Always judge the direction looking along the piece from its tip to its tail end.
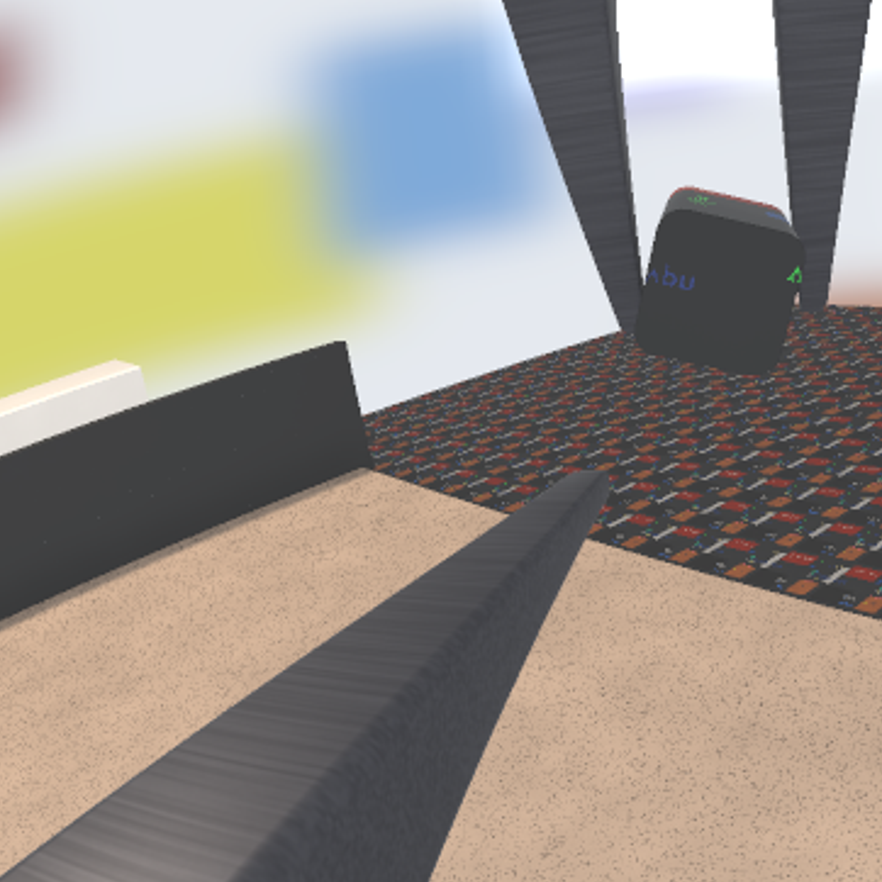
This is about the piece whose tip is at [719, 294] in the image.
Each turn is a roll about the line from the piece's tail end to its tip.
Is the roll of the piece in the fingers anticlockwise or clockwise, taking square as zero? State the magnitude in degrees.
20.0° clockwise

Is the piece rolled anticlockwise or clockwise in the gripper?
clockwise

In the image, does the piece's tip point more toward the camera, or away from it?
toward
